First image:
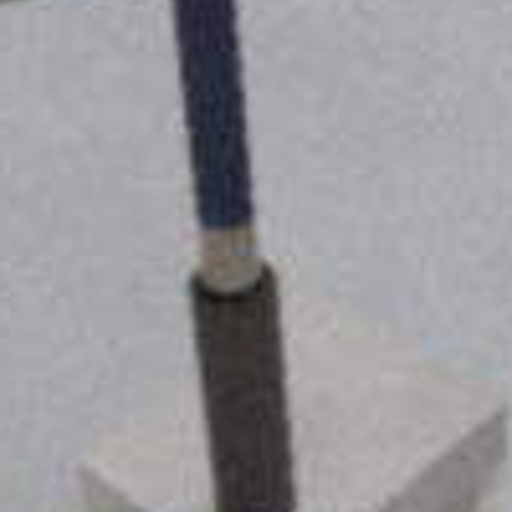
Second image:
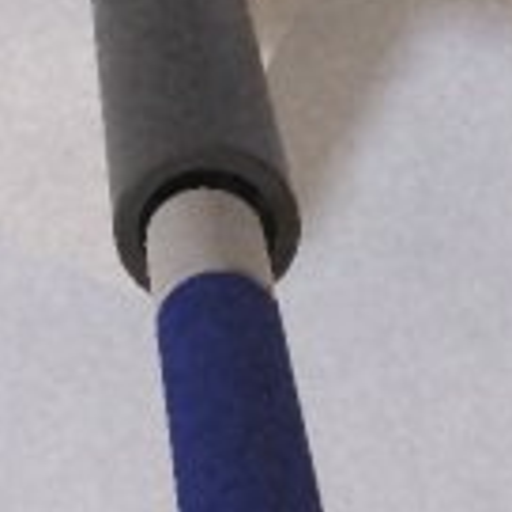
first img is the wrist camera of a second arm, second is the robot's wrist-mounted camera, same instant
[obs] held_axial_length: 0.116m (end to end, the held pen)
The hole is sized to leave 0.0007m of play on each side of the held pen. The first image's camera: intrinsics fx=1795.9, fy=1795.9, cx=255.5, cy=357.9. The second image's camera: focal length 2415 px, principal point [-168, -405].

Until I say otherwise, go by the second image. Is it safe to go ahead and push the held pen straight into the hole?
Yes. It's lined up and straight, so slide it straight in.
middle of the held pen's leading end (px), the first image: [232, 279]
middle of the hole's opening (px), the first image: [232, 281]
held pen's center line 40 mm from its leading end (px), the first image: [206, 27]
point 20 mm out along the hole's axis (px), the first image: [220, 162]
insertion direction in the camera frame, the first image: [0.07, 0.74, 0.66]
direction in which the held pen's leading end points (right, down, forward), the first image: [0.07, 0.74, 0.66]
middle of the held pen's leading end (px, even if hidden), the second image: [203, 234]
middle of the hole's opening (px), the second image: [207, 231]
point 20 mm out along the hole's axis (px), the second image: [236, 398]
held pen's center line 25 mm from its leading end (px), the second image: [240, 451]
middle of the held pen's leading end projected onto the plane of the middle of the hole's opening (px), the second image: [203, 233]
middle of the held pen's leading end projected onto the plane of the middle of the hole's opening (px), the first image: [232, 279]
